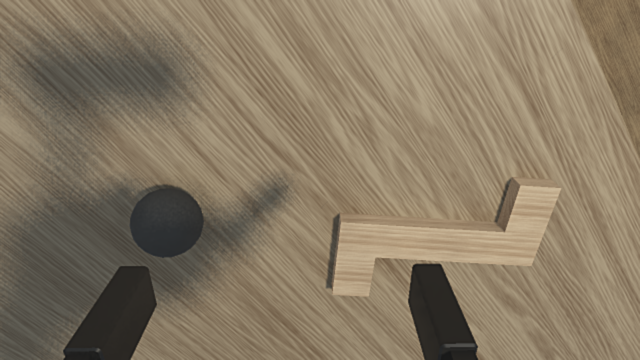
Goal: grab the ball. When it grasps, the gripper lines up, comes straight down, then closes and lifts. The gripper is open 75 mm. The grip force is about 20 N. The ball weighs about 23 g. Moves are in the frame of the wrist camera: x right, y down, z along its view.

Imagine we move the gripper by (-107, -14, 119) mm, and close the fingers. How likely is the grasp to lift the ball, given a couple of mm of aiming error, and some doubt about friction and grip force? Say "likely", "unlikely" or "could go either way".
unlikely

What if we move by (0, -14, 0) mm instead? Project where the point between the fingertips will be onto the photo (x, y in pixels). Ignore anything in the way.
(282, 236)

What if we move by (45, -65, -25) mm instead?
(464, 32)
